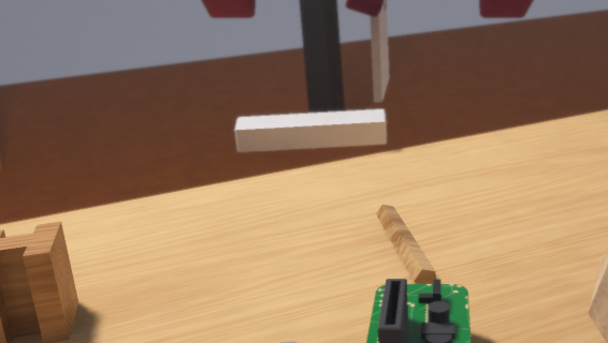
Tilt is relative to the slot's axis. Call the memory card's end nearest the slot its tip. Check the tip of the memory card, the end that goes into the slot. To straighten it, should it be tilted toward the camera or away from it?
Toward the camera

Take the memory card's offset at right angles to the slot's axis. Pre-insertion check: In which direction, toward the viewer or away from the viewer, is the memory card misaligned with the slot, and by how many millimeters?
Away from the viewer, 6.4 mm

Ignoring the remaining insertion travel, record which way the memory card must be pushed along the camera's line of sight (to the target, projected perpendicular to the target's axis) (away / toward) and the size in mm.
Toward, 6.4 mm
